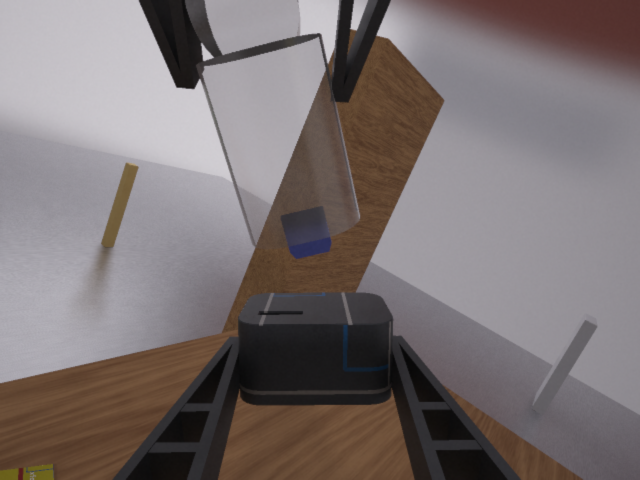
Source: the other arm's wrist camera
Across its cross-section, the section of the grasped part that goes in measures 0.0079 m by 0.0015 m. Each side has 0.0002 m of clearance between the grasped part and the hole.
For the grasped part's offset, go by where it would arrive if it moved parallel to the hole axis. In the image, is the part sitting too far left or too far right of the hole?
Right
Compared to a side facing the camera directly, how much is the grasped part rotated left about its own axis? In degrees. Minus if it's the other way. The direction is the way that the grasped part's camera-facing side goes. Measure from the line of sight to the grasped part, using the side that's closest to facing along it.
5
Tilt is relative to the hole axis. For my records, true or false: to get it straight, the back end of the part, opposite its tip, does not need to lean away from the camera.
False
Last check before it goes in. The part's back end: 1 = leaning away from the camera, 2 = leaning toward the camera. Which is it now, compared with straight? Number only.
2
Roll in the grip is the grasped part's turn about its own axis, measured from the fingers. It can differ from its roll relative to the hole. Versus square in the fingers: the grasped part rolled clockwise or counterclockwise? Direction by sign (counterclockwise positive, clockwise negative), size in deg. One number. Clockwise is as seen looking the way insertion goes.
1
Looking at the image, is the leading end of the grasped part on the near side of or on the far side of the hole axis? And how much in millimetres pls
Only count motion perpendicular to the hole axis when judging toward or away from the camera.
3.5 mm to the near side
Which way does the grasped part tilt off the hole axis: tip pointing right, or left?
right
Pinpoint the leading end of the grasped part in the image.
(312, 254)
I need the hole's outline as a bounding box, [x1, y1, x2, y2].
[259, 311, 301, 314]
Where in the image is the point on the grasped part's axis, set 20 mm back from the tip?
(285, 150)
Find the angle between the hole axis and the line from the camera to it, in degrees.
72
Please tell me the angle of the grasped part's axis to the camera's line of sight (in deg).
68
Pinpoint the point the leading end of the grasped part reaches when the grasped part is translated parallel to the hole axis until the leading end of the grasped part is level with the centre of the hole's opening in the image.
(313, 317)
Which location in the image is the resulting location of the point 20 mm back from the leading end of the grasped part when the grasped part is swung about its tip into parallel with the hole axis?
(312, 145)
